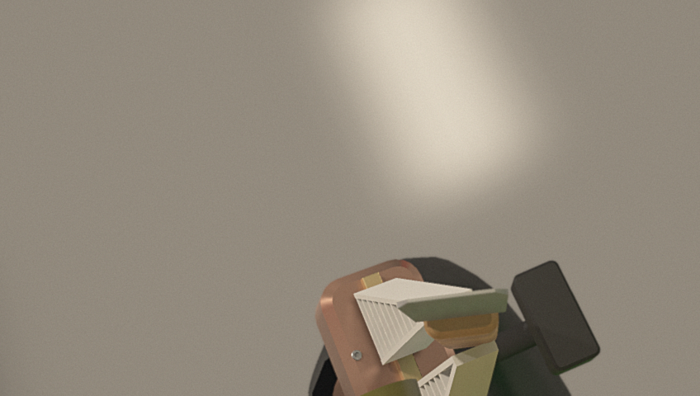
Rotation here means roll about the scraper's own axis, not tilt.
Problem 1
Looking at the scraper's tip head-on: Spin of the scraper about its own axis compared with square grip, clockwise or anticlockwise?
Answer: clockwise
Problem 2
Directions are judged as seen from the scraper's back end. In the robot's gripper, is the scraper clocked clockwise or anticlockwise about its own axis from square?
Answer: anticlockwise
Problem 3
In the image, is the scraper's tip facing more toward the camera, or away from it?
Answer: toward
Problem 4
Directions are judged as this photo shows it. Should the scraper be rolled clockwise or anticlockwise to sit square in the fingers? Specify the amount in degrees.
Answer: 16° anticlockwise
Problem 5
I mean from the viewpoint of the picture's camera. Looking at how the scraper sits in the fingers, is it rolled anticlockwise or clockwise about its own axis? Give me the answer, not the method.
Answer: clockwise
